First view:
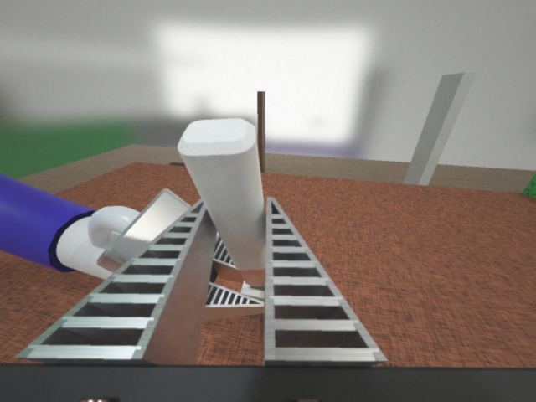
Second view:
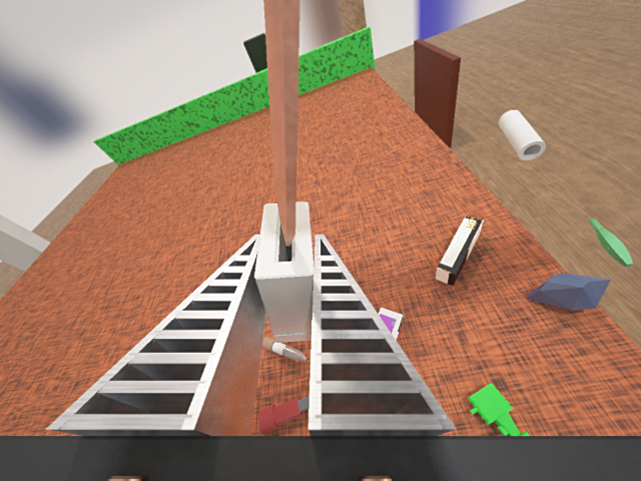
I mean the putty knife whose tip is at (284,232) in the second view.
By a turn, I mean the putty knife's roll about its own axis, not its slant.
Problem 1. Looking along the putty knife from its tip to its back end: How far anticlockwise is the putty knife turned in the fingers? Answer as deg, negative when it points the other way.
0
